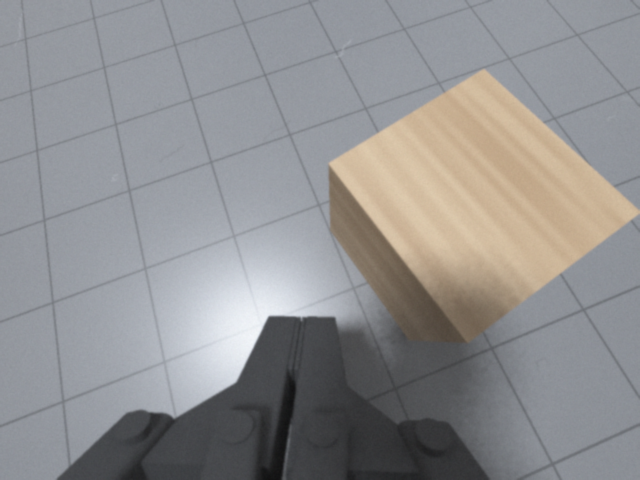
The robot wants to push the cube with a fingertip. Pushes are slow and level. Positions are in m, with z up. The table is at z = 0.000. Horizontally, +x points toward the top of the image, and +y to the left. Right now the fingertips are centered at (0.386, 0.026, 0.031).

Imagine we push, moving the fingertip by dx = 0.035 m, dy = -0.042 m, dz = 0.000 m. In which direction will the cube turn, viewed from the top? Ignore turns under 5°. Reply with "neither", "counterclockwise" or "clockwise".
neither
